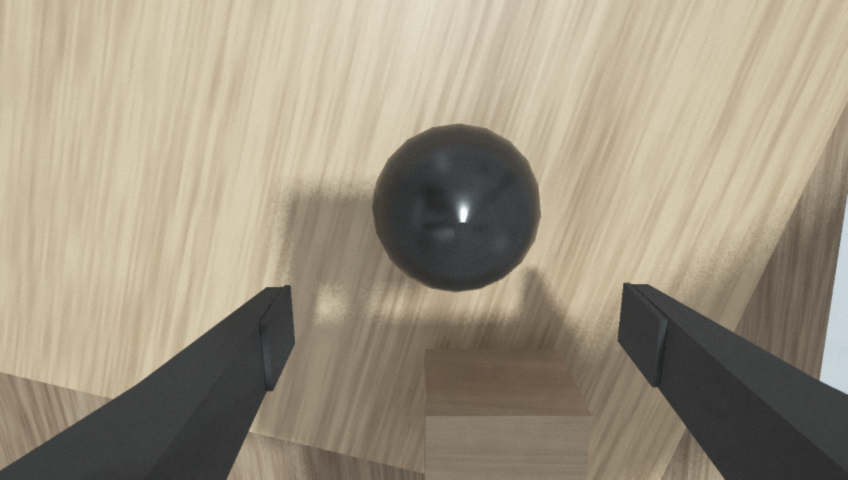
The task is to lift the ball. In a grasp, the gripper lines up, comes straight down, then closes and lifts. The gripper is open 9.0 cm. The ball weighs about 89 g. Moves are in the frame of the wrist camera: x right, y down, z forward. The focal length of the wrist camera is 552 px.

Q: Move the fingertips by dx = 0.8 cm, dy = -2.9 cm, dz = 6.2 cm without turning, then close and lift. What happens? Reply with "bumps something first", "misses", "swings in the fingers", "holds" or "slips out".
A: holds

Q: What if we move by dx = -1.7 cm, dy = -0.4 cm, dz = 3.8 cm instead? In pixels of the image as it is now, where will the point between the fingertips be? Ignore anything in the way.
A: (402, 288)

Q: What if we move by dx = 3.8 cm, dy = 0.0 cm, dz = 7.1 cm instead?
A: (539, 289)

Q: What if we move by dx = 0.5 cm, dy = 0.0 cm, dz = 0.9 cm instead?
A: (473, 308)

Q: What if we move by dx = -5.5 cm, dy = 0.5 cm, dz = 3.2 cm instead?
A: (286, 314)

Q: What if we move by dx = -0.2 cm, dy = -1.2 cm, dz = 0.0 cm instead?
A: (447, 269)

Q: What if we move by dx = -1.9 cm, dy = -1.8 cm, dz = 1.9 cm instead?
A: (391, 245)

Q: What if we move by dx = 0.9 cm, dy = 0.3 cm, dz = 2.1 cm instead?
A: (482, 312)

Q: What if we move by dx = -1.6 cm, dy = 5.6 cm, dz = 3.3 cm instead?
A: (404, 467)
